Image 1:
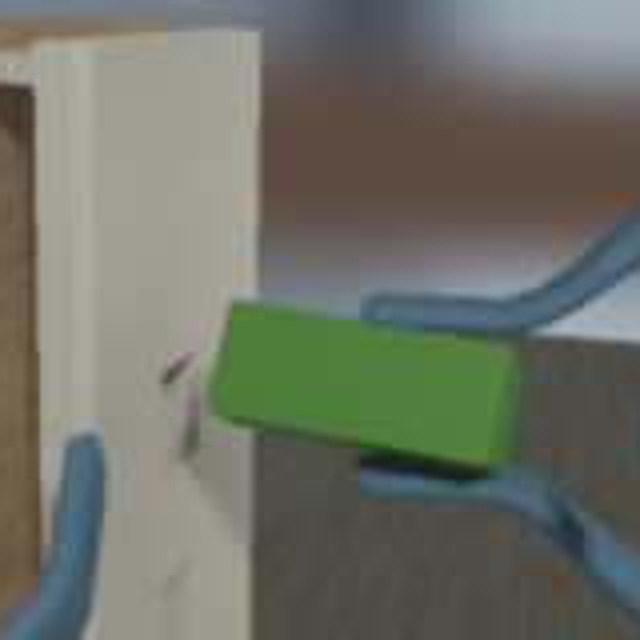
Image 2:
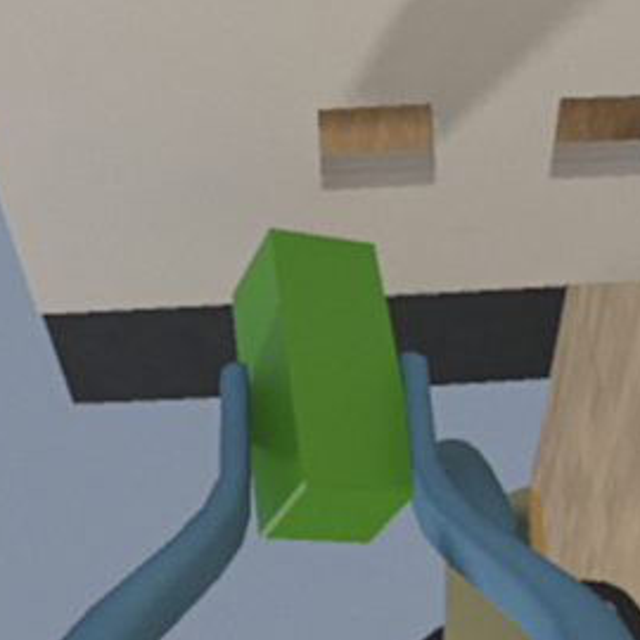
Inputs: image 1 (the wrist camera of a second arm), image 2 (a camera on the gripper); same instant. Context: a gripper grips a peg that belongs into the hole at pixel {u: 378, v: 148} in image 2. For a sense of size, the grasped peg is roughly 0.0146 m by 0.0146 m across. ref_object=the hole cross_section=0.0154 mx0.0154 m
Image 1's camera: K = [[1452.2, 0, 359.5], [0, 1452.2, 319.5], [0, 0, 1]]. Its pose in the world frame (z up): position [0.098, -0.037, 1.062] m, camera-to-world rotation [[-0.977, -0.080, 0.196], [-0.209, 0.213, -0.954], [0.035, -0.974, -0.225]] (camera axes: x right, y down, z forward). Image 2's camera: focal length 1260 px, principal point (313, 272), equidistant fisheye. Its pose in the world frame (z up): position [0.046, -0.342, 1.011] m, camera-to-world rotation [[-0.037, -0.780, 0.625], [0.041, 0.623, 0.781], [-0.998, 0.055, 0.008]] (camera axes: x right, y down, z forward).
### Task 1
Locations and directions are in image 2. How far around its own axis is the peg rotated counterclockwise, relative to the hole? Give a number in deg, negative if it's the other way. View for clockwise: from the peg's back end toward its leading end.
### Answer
-24
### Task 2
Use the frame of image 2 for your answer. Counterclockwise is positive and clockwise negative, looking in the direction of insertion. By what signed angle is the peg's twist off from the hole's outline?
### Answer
-24°
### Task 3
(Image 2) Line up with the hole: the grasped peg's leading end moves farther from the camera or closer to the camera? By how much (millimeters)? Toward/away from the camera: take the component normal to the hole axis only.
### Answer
10 mm closer
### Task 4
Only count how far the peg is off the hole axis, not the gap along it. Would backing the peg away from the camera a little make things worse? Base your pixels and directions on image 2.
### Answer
Yes
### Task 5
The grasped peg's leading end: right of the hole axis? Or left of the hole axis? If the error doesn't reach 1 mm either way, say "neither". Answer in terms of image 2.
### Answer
left
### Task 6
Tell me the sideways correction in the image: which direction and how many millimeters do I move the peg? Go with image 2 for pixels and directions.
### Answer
Right, 11 mm
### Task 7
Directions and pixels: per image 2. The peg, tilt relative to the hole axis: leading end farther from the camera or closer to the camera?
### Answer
closer
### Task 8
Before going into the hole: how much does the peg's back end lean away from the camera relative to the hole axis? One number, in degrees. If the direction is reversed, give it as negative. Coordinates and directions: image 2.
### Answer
3
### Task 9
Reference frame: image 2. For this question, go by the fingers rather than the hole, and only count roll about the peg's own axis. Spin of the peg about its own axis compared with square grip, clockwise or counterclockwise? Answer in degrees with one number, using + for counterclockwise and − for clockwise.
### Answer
-24
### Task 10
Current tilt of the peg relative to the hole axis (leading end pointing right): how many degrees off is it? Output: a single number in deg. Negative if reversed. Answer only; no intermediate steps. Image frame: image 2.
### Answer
-5
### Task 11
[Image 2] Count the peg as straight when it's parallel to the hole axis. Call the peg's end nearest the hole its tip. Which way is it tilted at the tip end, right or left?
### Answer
left
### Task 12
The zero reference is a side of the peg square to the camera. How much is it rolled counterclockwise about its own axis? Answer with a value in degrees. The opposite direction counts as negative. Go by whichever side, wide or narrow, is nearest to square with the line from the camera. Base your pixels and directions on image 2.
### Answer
-27
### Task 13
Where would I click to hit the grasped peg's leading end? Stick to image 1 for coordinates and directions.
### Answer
(232, 363)
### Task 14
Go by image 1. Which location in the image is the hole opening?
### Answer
(180, 413)
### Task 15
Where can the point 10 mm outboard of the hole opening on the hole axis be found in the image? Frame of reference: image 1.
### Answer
(249, 420)
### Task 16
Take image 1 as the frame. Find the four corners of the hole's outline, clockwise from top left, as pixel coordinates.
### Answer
(162, 374), (198, 347), (197, 449), (162, 483)
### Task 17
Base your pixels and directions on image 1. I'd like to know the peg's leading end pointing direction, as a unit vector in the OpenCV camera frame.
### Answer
[-0.96, -0.17, 0.22]
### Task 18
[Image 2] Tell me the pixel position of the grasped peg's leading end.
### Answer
(301, 266)
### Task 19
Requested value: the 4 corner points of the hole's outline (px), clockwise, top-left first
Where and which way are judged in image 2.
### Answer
(317, 109), (438, 103), (434, 185), (321, 191)
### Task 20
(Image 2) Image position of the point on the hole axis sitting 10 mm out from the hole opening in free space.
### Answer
(383, 205)
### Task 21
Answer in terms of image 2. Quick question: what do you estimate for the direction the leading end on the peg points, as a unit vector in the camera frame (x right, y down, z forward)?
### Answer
[-0.12, -0.80, 0.58]
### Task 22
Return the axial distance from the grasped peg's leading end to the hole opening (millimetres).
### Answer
11
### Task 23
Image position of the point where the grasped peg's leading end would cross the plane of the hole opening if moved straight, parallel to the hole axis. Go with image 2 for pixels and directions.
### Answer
(299, 206)
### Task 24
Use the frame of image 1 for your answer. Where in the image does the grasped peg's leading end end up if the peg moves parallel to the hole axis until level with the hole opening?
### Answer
(155, 356)
